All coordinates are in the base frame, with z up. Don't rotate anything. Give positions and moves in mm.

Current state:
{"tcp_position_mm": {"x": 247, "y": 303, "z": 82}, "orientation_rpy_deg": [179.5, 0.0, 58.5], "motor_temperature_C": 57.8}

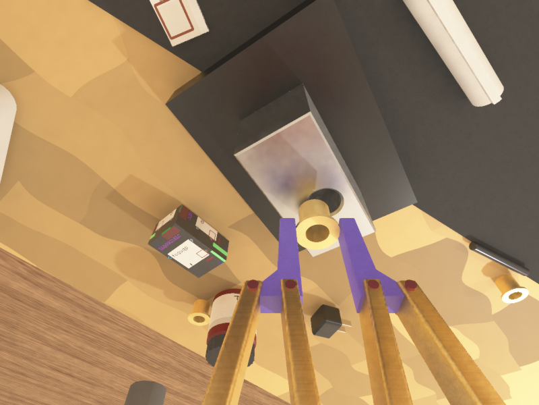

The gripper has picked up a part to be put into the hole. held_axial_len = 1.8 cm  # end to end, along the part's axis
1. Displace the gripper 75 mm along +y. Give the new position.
{"x": 247, "y": 378, "z": 82}

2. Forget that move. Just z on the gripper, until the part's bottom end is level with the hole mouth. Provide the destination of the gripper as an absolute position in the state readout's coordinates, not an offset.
{"x": 247, "y": 303, "z": 80}
